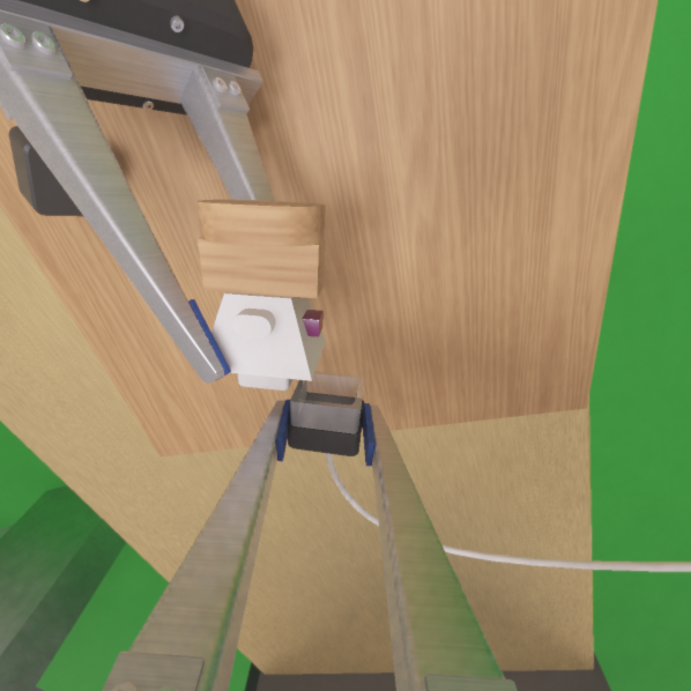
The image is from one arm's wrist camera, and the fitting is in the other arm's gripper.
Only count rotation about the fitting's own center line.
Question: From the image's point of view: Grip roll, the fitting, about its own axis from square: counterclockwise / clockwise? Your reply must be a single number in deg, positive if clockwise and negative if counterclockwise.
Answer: -30
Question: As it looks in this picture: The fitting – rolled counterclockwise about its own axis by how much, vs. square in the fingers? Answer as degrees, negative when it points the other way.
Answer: 30
